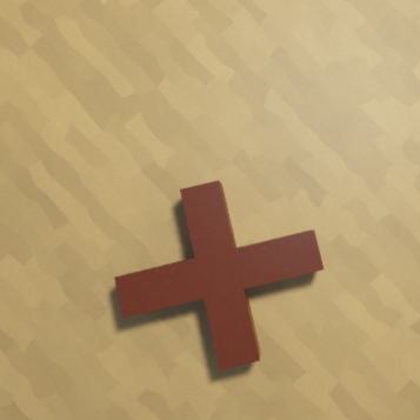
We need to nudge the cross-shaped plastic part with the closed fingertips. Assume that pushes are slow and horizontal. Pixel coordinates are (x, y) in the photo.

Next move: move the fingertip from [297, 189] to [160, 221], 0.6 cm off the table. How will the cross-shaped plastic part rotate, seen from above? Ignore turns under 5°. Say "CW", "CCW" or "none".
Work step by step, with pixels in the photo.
In the photo, it goes mostly left.
The center of mass is at [221, 271].
The push's line passes above the center of mass.
Pushing left, above the center of mass, turns it counterclockwise.
Answer: CCW
